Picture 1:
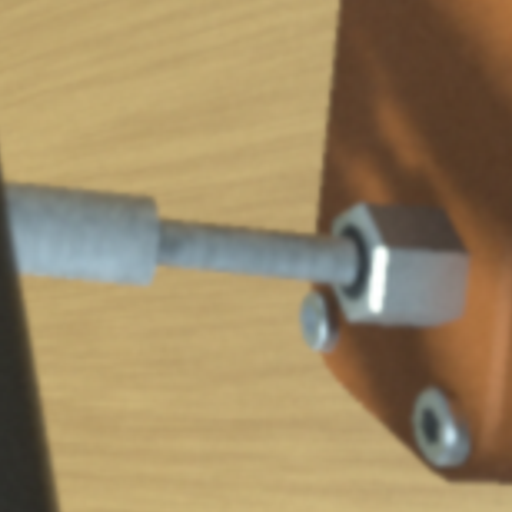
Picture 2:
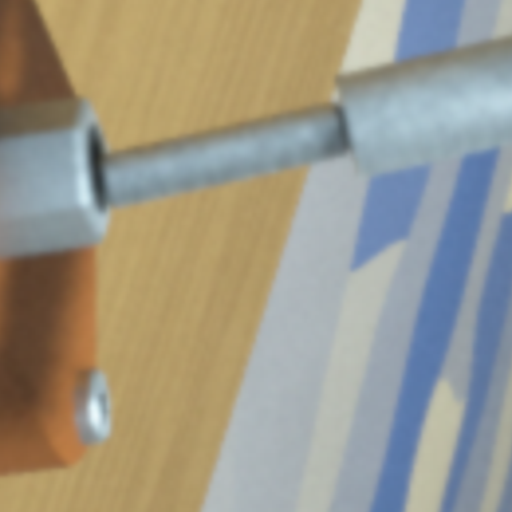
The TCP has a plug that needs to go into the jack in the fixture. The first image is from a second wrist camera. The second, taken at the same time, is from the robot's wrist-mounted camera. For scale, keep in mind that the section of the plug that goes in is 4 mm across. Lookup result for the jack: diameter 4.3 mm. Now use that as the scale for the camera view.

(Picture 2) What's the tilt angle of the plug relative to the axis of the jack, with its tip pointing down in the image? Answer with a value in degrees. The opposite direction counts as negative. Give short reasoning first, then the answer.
Tip at (102, 183)
20 mm back along its center line: (373, 120)
If it were straight, that would be at (378, 142)
The difference has a component of 22.4 px up in the image
At about 14.3 px/mm, that's 22.4 / 14.3 = 1.6 mm
Its back end leans asin(1.6 / 20) = 5° that way, so its tip points down in the image
=> +5
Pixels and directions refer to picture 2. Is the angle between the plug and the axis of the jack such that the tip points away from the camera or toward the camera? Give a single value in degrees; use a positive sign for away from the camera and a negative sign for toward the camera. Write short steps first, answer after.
If it were straight, the plug would be seen about 79° from end-on
It's seen about 82° from end-on
Its back end leans 82 - 79 = 3° away from the camera, so its tip points toward the camera
=> -3
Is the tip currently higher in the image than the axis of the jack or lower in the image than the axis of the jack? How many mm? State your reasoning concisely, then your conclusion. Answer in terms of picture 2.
Tip at (102, 183), jack at (97, 168)
Gap along the axis ≈ 0.3 mm
Pushed straight in, it lands at (98, 183)
Its miss has a component of 15.2 px down in the image
Scale that way ≈ 14.24 px/mm
Offset = 15.2 / 14.24 = 1.1 mm
=> lower, 1.1 mm
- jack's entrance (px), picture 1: (352, 261)
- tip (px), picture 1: (354, 261)
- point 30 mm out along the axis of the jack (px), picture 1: (15, 242)
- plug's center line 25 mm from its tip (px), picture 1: (68, 232)
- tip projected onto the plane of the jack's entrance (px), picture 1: (358, 262)
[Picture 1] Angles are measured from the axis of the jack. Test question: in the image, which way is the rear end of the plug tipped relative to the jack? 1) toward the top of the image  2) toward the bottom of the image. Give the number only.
1
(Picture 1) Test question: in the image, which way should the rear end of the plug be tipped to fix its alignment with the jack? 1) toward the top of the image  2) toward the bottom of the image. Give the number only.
2
